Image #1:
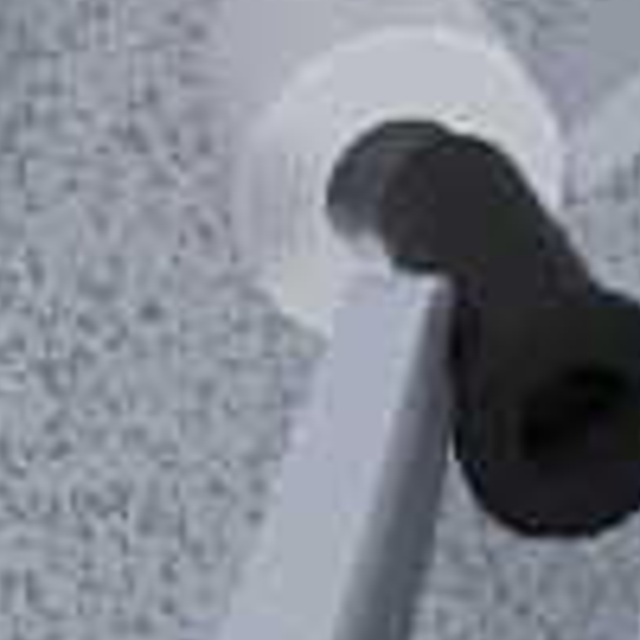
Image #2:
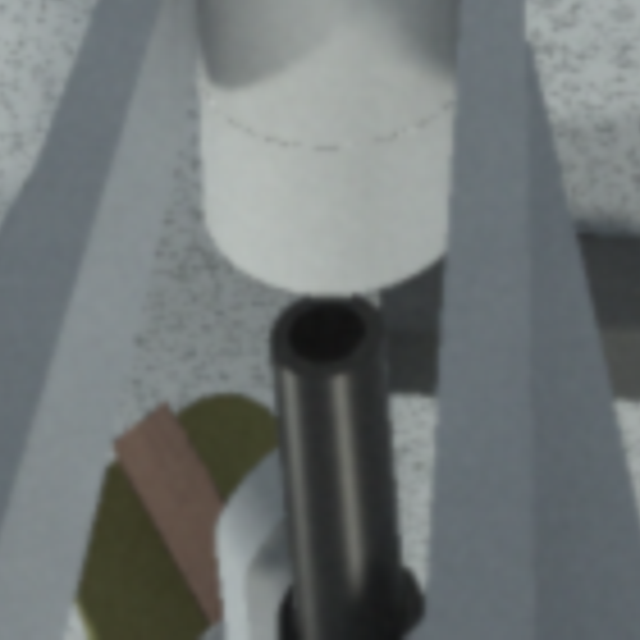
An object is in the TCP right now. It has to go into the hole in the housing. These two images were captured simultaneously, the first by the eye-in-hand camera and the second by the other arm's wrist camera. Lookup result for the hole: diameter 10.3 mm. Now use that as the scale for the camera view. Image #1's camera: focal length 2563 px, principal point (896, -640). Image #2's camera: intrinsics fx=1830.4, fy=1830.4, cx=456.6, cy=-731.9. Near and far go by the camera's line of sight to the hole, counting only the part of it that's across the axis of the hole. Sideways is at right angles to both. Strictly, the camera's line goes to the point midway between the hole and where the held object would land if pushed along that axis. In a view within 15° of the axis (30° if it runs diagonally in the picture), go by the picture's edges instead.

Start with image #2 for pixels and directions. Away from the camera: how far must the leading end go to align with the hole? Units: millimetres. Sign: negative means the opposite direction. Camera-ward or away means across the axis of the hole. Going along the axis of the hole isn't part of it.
2.6

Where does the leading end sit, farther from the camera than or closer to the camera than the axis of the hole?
closer

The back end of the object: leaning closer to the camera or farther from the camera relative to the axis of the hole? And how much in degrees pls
1° closer

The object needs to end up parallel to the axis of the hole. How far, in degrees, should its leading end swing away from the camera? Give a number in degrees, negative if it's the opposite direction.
-1

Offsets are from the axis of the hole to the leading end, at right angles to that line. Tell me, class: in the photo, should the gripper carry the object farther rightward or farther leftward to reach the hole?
It should carry it farther rightward.

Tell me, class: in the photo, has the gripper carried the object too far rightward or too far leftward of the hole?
It has carried it too far leftward.

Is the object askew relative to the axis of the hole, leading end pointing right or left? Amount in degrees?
3° left

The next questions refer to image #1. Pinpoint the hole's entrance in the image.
(403, 192)

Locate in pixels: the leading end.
(452, 208)

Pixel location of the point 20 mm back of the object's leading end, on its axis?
(531, 341)

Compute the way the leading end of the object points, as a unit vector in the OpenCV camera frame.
[-0.38, -0.07, 0.92]

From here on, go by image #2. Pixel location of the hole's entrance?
(338, 198)

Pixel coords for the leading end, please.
(326, 333)

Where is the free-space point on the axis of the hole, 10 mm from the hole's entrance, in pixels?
(340, 301)

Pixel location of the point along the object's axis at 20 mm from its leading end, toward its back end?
(344, 536)

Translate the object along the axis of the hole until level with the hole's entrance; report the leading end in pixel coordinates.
(324, 221)

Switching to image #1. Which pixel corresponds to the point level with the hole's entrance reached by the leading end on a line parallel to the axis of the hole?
(424, 154)

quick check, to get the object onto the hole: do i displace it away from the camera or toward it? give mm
away from the camera, 1.6 mm

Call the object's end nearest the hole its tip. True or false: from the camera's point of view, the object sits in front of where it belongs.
True
